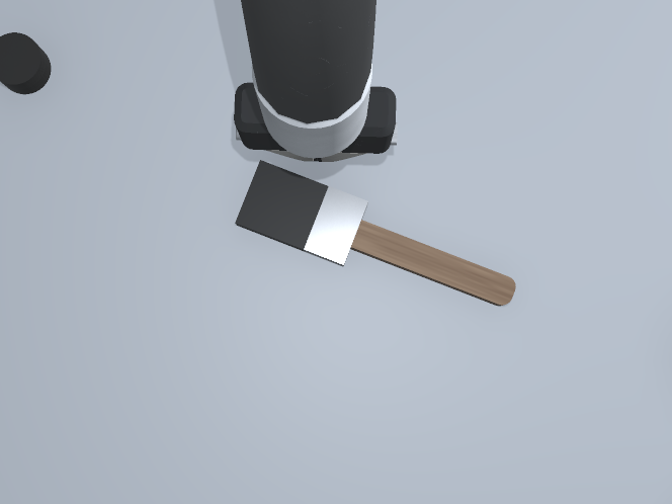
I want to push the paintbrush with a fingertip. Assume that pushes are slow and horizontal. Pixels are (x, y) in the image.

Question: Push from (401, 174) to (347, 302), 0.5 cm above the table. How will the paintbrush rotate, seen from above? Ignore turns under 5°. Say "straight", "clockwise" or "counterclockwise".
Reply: clockwise

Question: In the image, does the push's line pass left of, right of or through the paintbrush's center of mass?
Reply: Right of it
